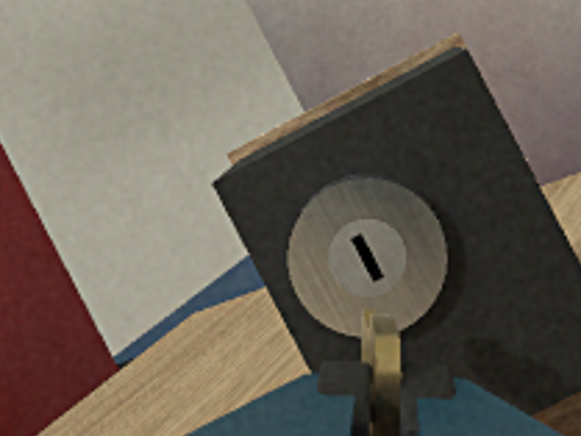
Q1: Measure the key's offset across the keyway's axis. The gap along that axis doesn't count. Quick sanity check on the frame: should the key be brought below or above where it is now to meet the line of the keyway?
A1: Above
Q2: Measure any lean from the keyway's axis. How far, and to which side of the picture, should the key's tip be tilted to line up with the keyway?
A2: 4° to the right
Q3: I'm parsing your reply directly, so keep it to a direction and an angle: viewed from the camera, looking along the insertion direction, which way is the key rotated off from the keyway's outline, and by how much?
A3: clockwise 30°
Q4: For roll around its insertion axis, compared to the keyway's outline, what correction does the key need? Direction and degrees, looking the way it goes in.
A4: Counterclockwise 30°
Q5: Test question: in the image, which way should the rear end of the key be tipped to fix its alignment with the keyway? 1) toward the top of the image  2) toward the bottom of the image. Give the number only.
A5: 2
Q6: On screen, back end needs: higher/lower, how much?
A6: Lower, 5°
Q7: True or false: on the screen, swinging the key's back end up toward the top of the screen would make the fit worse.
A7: True
